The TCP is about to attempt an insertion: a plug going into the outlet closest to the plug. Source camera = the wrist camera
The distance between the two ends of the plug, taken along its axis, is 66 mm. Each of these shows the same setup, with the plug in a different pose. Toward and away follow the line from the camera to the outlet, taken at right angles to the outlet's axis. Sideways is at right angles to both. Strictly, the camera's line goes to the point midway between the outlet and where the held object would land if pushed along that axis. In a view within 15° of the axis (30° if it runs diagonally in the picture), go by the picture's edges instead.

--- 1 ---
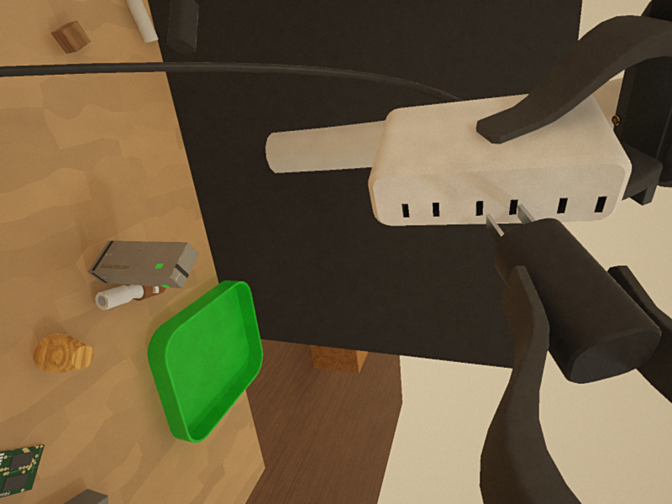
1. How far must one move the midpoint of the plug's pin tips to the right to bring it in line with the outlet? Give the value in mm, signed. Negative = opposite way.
-2.3

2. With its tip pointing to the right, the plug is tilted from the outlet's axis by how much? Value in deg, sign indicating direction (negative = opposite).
-20

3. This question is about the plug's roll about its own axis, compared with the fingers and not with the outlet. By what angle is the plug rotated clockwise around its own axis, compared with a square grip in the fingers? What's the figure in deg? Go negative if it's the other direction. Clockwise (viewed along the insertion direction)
-14
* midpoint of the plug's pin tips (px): (503, 214)
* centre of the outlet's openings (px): (496, 207)
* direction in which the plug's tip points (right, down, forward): [-0.13, -0.66, 0.74]

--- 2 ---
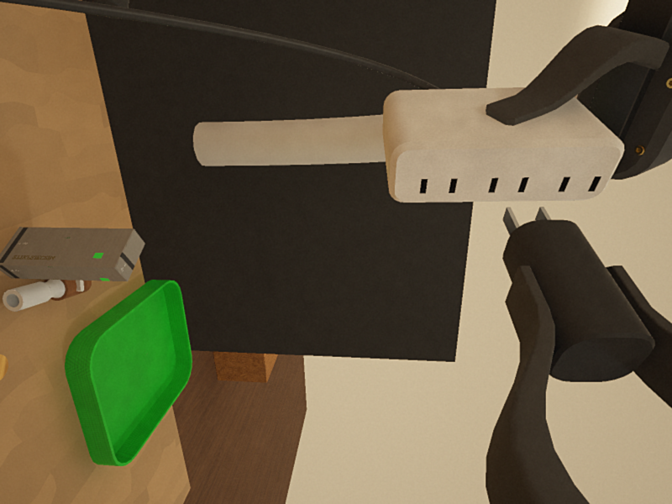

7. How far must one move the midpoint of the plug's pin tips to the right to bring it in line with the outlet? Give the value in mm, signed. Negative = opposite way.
0.0

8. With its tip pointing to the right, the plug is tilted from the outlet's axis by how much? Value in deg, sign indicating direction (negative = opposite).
0

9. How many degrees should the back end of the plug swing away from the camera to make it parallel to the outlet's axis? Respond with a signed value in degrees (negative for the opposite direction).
0

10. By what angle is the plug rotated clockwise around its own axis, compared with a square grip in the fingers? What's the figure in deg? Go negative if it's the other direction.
0
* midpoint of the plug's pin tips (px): (522, 212)
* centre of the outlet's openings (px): (508, 185)
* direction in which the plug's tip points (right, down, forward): [0.03, -0.68, 0.73]

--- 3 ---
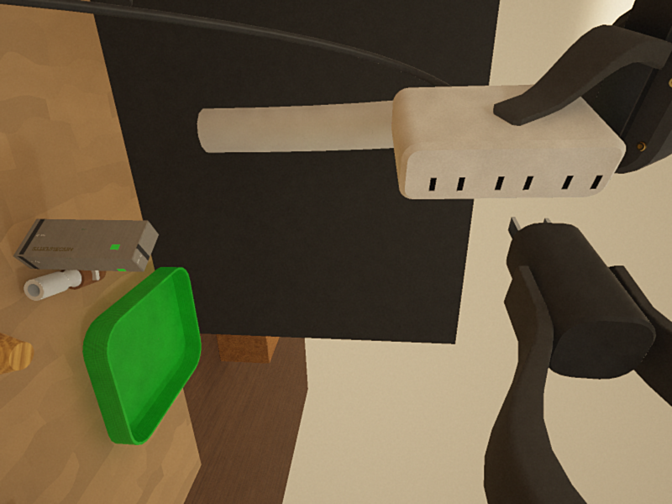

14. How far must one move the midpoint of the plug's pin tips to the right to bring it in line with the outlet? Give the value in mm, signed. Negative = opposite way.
1.9

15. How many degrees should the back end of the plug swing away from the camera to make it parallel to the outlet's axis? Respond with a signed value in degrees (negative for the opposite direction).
11

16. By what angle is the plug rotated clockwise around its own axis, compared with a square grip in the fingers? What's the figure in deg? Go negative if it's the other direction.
0
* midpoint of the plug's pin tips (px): (527, 223)
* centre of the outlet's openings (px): (513, 183)
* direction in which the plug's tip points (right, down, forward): [0.11, -0.57, 0.82]

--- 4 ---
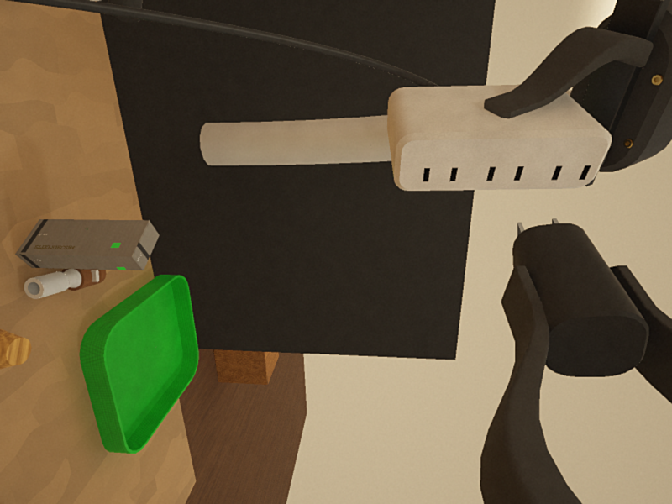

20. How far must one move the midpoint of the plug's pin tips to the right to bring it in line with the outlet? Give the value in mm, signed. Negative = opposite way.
-0.8

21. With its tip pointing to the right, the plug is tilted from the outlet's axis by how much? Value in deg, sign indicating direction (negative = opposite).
2

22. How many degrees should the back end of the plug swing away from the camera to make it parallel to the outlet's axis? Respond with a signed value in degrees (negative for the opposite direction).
13

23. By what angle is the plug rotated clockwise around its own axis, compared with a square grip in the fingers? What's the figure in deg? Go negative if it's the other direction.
-12
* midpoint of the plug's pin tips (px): (536, 226)
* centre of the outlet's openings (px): (504, 173)
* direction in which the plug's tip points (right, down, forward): [0.19, -0.54, 0.82]

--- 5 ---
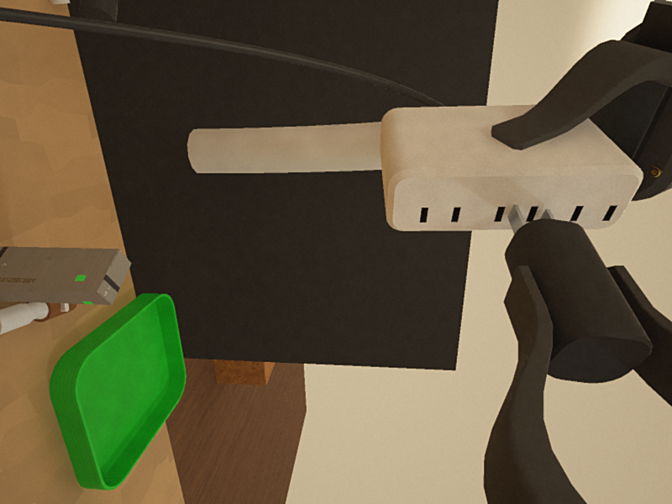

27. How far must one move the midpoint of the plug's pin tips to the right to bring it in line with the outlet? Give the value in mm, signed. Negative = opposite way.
-4.2

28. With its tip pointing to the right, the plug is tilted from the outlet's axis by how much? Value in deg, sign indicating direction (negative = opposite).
2

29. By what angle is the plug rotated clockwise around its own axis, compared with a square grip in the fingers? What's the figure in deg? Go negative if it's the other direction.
9
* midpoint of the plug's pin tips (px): (528, 212)
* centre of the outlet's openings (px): (515, 214)
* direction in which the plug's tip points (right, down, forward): [0.08, -0.68, 0.73]

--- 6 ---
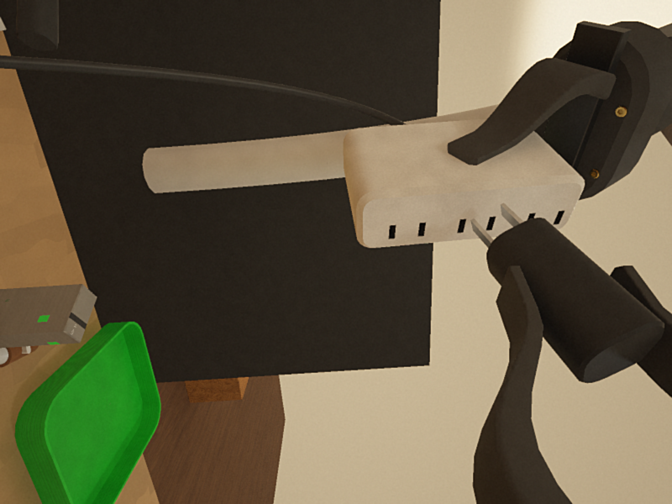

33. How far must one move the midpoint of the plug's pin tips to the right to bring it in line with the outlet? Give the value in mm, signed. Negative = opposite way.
-5.4

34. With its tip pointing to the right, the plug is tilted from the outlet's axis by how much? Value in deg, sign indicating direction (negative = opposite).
-9

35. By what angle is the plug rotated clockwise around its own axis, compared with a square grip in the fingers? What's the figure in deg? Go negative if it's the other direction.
-21
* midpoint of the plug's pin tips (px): (487, 216)
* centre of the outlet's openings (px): (476, 224)
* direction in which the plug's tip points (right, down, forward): [-0.28, -0.64, 0.72]

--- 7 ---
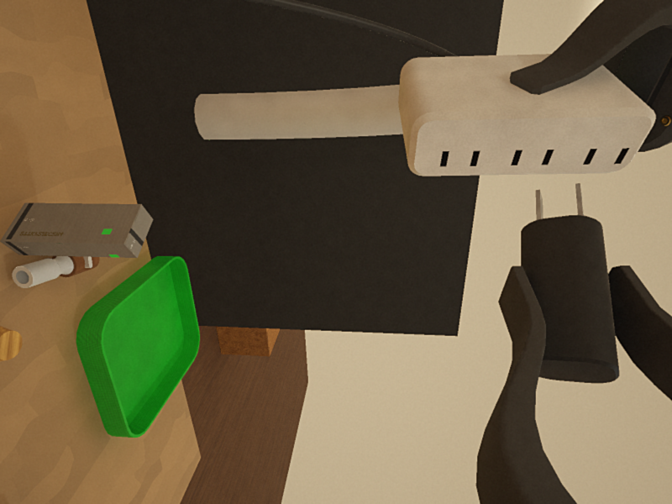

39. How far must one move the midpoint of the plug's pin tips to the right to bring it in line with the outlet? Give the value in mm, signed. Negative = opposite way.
-2.1

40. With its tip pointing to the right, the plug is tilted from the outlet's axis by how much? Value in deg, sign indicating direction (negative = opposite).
18

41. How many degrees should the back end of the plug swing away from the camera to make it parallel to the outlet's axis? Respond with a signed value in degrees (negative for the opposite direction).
-5

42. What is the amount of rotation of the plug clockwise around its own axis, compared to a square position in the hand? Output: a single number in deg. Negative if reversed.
-30
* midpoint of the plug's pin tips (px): (558, 191)
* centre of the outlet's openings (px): (532, 157)
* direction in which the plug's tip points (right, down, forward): [0.21, -0.87, 0.45]
